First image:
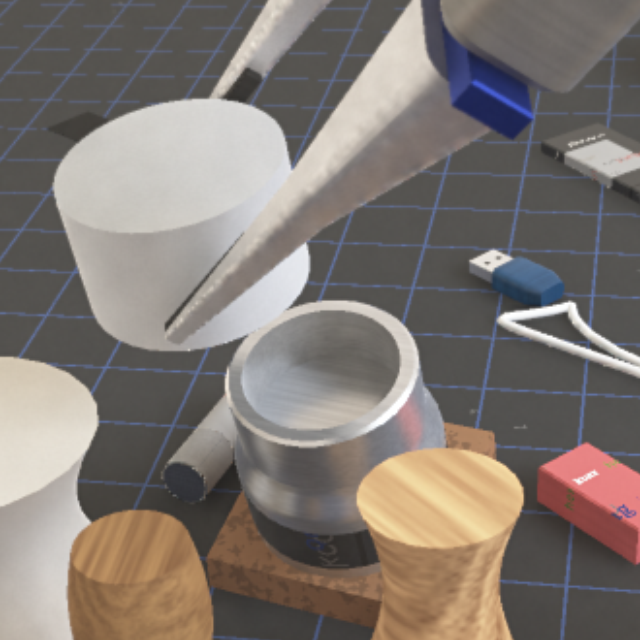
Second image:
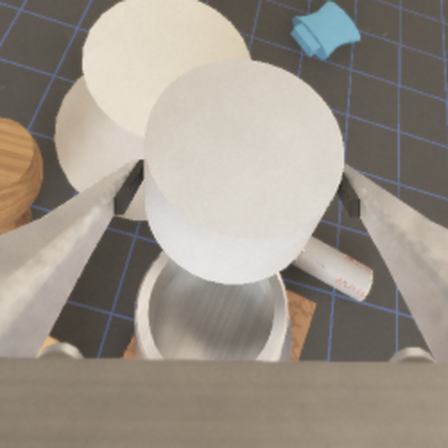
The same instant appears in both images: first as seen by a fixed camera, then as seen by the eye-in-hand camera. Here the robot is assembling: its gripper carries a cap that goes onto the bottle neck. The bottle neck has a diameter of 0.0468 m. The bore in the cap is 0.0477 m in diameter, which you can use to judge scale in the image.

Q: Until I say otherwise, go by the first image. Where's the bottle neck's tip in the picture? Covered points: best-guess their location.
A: (320, 368)

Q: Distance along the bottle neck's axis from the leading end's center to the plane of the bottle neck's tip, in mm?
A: 28 mm

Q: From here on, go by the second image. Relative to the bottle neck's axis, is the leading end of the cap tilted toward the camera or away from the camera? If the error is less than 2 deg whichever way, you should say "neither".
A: neither

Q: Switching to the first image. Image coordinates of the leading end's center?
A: (200, 280)

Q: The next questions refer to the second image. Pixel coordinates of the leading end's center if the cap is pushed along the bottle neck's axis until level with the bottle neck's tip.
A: (231, 231)

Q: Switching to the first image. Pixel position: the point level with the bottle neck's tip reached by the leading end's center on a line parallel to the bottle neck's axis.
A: (226, 362)

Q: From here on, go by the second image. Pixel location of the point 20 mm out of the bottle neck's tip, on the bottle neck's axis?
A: (209, 284)

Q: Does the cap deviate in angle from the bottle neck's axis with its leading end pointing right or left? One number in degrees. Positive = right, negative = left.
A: -7

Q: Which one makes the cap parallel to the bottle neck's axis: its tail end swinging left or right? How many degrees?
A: Left, 7 deg

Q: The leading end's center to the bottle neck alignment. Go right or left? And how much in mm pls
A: Left, 7 mm

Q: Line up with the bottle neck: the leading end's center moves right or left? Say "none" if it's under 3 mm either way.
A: Left

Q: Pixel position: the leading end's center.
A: (231, 193)

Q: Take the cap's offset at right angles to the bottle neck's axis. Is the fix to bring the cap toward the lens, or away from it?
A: Toward the lens, 22 mm.

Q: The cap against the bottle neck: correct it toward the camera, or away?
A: toward the camera

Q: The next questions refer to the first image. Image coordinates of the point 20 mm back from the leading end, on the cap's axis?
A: (180, 207)

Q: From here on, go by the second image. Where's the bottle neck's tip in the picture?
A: (211, 306)

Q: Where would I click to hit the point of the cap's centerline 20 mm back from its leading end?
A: (240, 160)
